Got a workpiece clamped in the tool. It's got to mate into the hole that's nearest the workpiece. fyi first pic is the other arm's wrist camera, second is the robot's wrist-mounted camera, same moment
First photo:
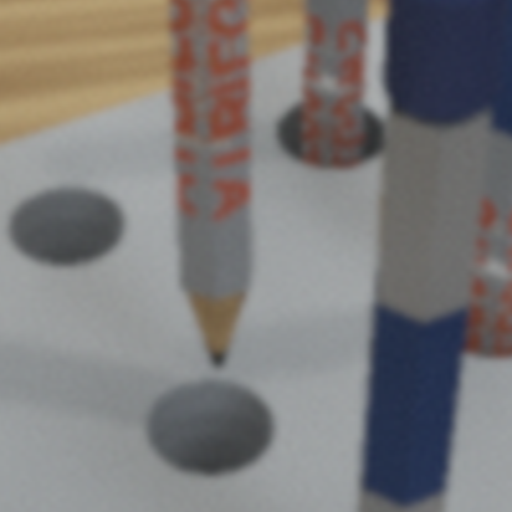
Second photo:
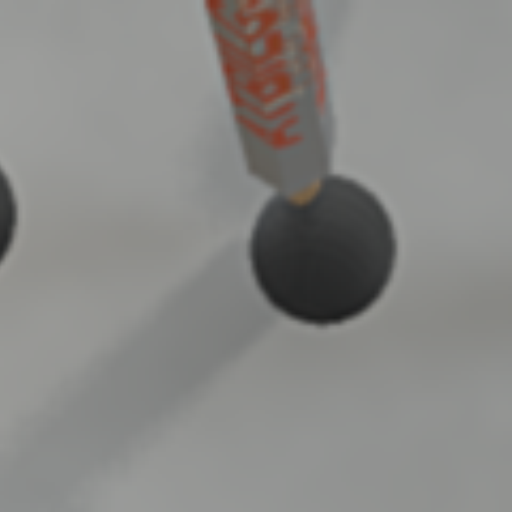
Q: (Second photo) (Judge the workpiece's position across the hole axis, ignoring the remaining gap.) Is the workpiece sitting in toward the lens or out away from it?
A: out
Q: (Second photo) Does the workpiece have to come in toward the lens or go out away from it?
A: in
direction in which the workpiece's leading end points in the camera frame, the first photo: [0.06, 0.81, 0.58]
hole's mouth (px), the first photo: [210, 426]
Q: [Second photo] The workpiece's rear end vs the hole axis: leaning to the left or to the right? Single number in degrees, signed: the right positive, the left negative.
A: -11
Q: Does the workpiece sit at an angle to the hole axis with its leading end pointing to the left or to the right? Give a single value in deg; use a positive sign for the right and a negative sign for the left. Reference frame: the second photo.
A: 11
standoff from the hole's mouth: 5 mm
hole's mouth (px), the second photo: [323, 249]
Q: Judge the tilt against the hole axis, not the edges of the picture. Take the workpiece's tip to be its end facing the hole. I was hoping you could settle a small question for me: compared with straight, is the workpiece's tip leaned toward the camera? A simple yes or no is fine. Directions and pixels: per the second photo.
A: Yes
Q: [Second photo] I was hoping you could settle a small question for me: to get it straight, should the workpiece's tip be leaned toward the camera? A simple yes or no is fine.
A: No
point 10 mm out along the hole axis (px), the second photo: [332, 211]
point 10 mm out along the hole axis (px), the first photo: [210, 355]
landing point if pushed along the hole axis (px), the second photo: [299, 223]
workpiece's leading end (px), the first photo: [218, 367]
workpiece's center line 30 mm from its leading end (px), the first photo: [211, 95]
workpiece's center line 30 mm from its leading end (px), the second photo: [267, 37]
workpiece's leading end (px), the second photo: [304, 202]
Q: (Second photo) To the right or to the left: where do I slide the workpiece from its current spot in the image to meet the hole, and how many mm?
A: To the right, 3 mm
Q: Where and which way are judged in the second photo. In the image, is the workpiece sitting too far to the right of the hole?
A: No
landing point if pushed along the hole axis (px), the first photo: [218, 404]
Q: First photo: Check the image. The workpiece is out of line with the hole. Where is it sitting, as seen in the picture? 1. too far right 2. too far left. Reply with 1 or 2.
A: 1
